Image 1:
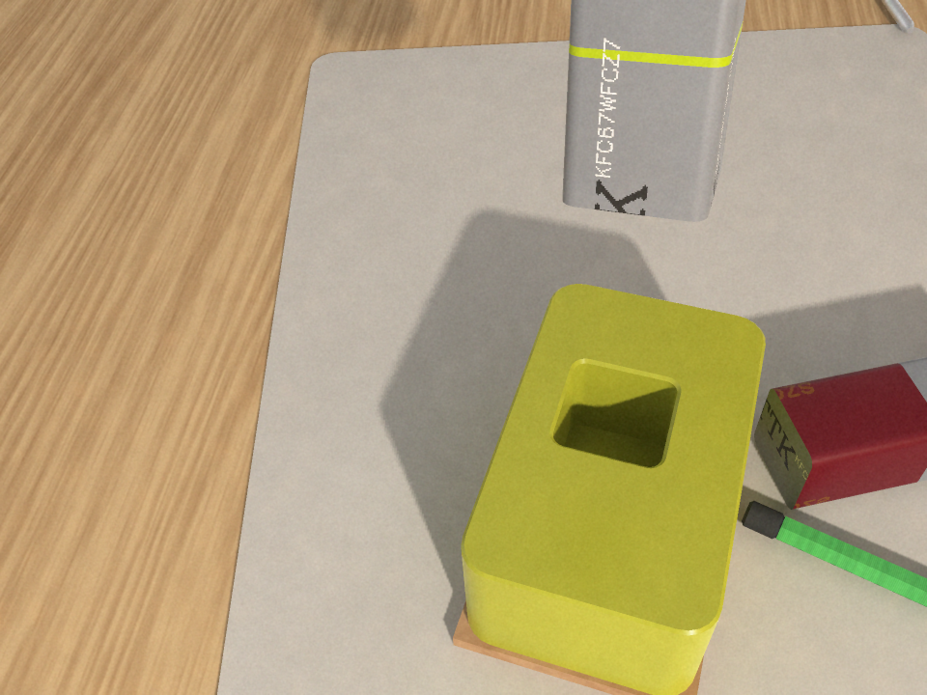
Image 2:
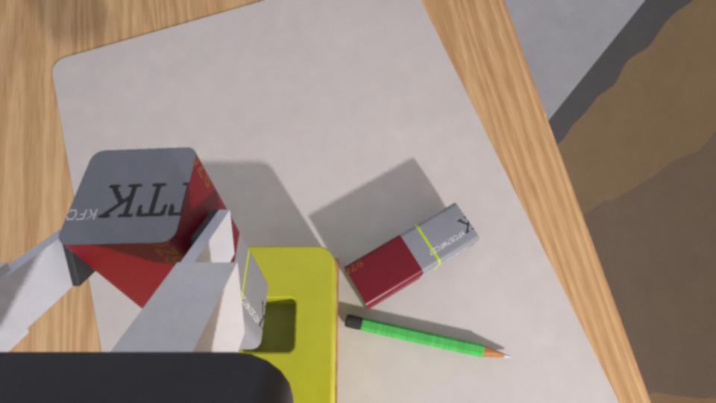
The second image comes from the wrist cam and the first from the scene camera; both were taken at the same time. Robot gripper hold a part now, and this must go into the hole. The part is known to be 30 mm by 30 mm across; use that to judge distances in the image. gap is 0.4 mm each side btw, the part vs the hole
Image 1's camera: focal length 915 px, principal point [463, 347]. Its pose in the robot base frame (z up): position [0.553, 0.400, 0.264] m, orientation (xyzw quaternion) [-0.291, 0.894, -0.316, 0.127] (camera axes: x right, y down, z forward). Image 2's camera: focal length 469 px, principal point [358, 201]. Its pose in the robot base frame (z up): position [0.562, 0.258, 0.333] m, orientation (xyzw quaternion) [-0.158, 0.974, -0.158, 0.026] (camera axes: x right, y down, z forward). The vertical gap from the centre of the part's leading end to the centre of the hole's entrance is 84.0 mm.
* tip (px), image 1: [643, 184]
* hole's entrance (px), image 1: [616, 410]
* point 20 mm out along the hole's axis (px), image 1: [622, 367]
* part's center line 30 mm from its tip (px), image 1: [657, 43]
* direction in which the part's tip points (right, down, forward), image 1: [0.02, 0.83, 0.56]
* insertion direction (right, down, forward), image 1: [0.04, 0.64, 0.77]
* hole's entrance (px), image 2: [268, 324]
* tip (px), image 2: [229, 313]
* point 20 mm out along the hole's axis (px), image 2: [261, 322]
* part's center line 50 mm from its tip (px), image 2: [184, 258]
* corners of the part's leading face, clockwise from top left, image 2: [200, 280], [269, 278], [260, 349], [186, 349]
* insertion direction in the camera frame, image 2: [0.00, 0.32, 0.95]
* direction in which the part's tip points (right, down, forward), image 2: [0.07, 0.56, 0.83]
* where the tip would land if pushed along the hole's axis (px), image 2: [266, 326]
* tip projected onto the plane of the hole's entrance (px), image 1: [611, 412]
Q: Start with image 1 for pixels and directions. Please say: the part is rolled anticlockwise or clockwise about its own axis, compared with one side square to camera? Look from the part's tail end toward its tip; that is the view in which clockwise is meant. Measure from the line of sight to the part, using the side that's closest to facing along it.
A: clockwise
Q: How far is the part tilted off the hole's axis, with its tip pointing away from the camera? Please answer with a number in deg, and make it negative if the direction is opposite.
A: -16
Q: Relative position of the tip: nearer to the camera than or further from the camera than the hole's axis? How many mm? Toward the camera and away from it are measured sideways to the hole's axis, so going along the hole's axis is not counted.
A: nearer, 0.7 mm
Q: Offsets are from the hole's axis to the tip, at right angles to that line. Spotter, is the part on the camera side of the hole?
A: Yes
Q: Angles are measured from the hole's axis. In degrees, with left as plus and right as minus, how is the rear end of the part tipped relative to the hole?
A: +2°
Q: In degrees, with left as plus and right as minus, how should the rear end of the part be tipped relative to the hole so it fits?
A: -2°
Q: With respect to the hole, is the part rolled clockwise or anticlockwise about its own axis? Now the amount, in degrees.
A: 0°
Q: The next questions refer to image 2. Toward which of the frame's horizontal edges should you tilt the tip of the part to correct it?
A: Toward the top edge
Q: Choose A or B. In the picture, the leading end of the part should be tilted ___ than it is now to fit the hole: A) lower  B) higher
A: B
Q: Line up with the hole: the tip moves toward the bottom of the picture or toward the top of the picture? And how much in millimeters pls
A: up, 0.8 mm
